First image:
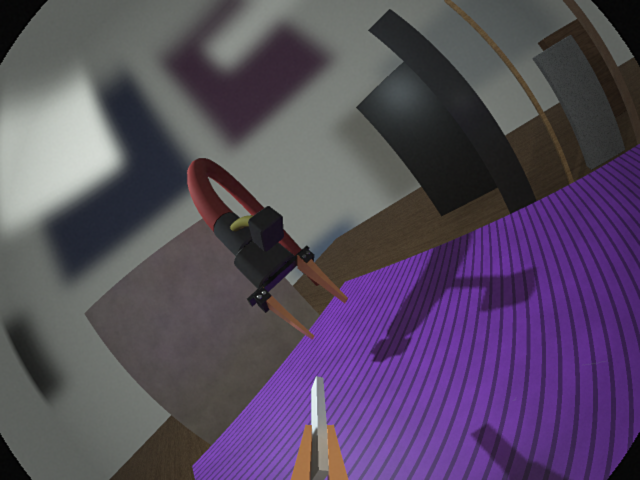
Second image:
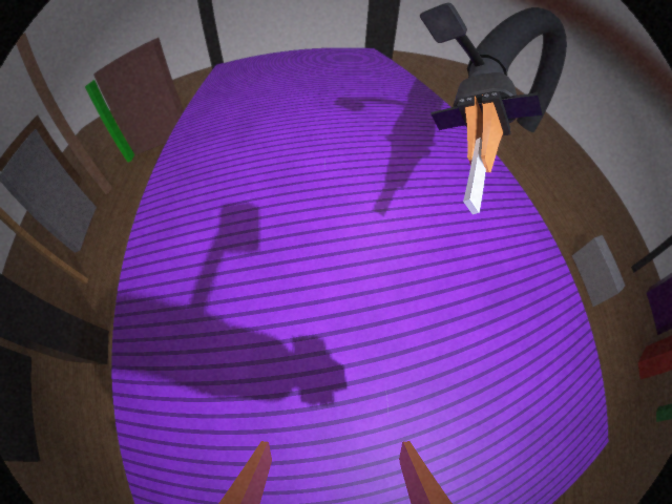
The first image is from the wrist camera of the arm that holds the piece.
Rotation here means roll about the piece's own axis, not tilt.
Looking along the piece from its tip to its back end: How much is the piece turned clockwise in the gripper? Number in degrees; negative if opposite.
-17

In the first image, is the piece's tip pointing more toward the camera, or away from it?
away

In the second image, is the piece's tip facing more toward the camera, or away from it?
toward
